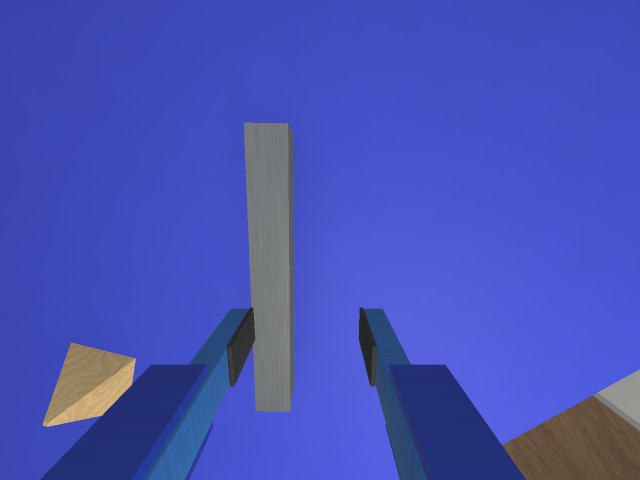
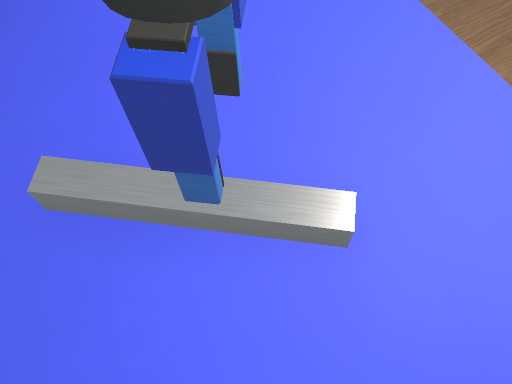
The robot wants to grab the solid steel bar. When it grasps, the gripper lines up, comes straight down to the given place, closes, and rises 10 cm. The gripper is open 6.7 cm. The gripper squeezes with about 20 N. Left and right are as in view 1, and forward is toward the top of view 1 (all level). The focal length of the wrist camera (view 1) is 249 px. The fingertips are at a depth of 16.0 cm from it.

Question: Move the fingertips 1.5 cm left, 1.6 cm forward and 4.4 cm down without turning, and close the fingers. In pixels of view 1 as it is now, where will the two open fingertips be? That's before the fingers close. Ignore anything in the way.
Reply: (249, 275) and (333, 275)

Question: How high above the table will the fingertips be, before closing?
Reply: 1.1 cm

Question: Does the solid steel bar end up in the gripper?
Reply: Yes.
